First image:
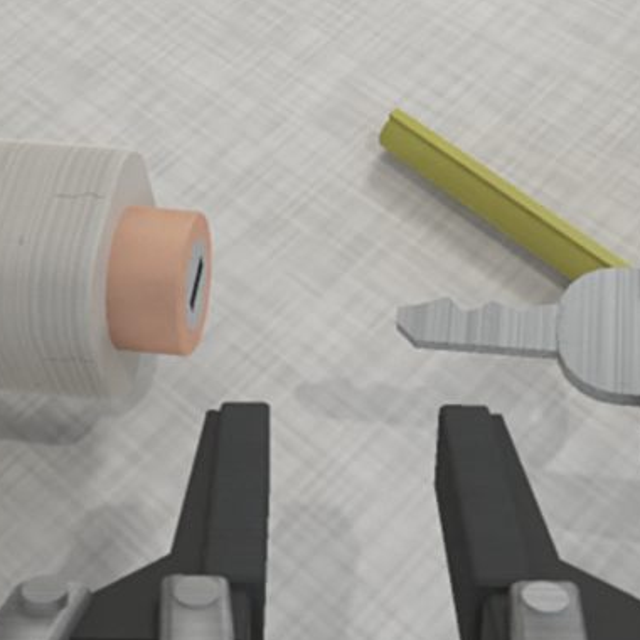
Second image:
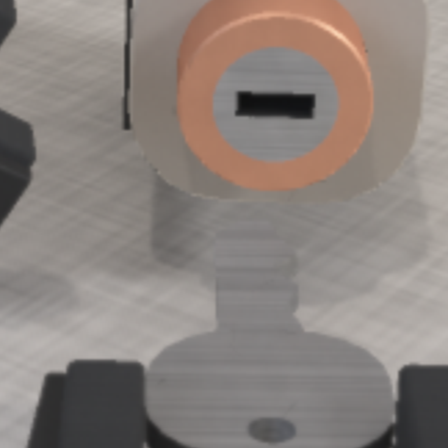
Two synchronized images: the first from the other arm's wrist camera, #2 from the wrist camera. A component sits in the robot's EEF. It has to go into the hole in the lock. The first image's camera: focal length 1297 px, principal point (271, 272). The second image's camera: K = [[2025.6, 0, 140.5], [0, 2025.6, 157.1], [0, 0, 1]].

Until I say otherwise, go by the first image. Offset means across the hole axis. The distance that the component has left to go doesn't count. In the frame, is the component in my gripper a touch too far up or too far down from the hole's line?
down
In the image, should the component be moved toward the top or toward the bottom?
Top
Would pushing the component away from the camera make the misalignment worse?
No
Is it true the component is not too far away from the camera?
Yes
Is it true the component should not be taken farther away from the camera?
No
